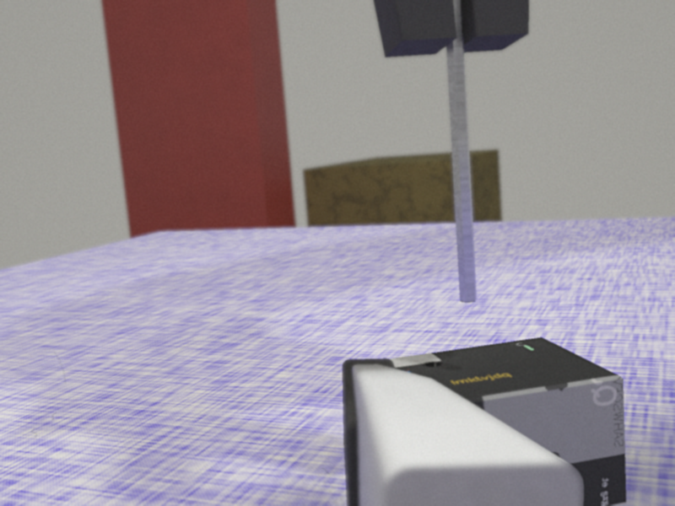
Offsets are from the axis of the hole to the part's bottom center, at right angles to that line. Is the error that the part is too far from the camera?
No
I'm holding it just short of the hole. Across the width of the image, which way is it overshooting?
To the right.
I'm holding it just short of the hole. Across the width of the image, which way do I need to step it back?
To the left.
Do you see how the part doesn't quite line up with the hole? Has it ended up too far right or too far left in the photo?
It's ended up too far right.
